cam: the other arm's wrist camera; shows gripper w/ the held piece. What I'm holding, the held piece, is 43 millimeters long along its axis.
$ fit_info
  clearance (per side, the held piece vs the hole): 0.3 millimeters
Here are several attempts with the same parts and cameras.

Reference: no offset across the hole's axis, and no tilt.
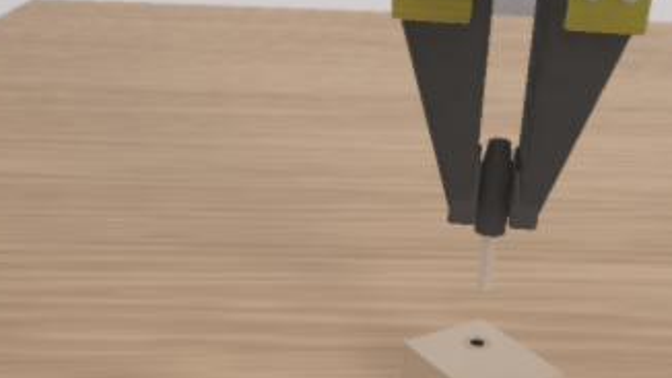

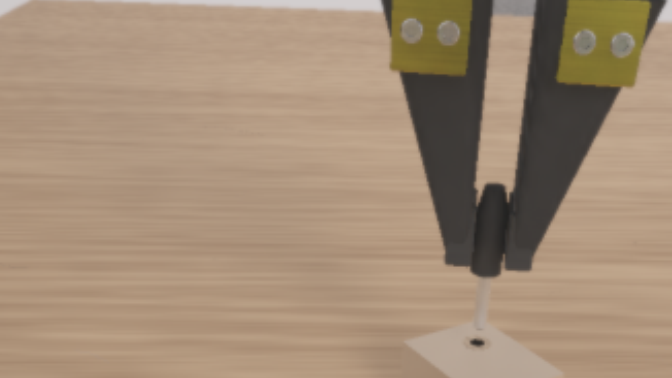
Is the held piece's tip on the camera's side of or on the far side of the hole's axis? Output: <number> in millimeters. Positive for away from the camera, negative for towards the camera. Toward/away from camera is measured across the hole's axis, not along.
-1.6
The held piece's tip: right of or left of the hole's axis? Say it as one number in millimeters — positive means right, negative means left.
0.1
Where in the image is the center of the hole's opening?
(477, 342)

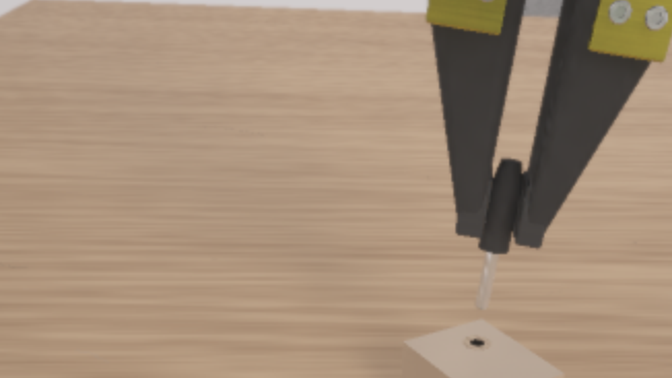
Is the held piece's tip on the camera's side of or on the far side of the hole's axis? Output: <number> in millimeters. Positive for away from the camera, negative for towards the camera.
0.0
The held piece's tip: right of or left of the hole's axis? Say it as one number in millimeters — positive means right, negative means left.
0.0
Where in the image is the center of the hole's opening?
(477, 342)

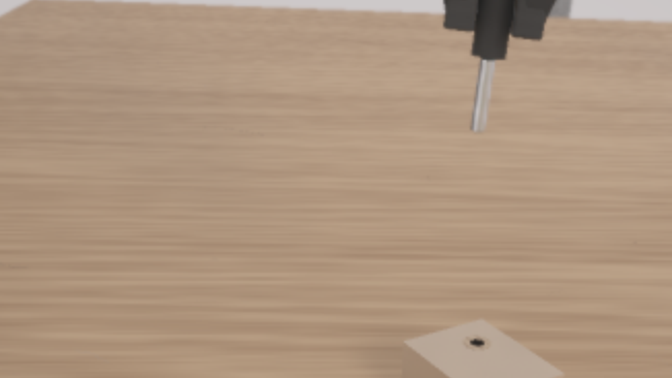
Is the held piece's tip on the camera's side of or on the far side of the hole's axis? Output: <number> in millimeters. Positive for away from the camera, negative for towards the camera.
1.0
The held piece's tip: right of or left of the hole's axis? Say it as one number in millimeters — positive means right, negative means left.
-6.1
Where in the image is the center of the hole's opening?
(477, 342)
